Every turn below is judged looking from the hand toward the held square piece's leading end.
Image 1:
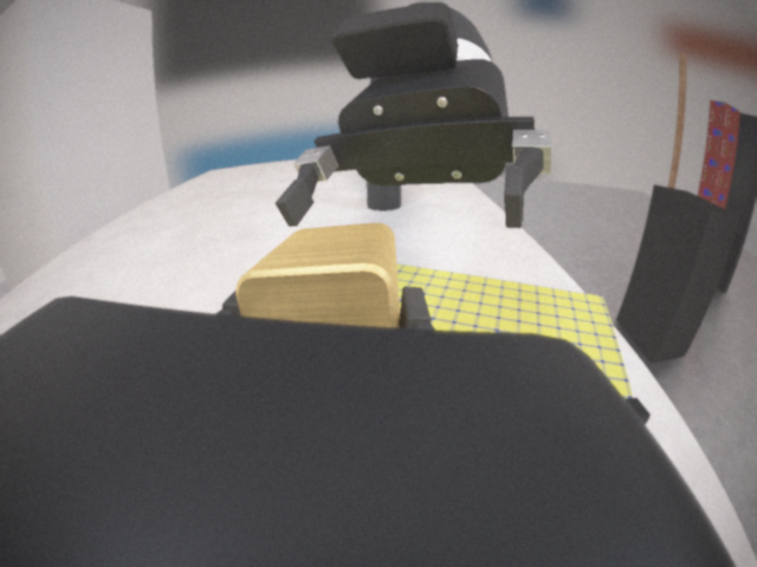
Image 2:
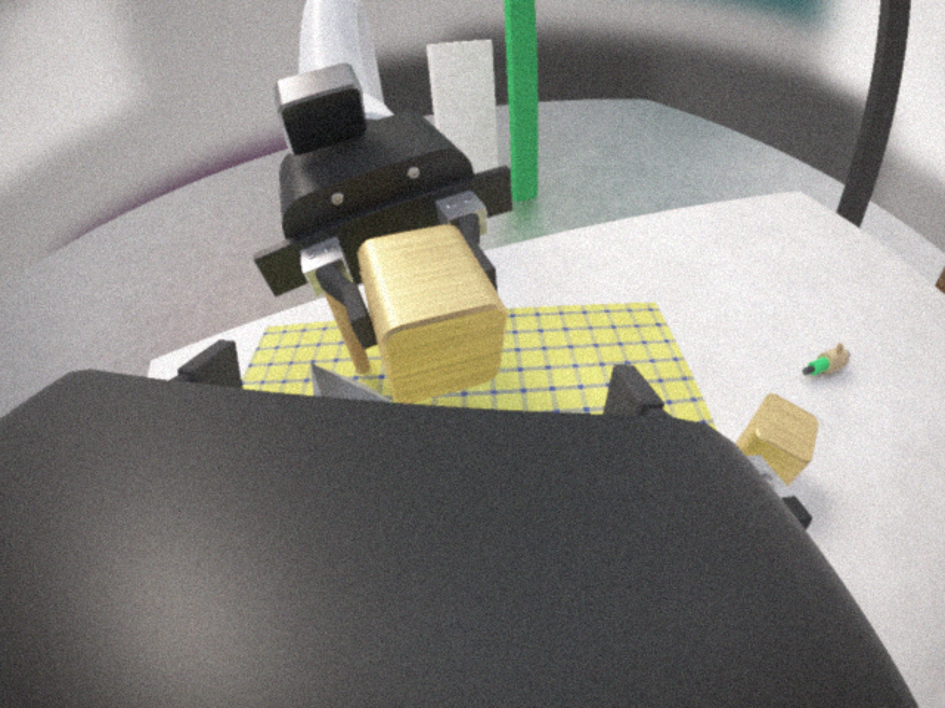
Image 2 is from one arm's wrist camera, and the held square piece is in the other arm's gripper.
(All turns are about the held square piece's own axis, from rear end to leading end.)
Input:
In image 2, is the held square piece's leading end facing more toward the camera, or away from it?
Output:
toward
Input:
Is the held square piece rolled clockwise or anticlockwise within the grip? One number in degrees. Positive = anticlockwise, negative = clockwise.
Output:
8
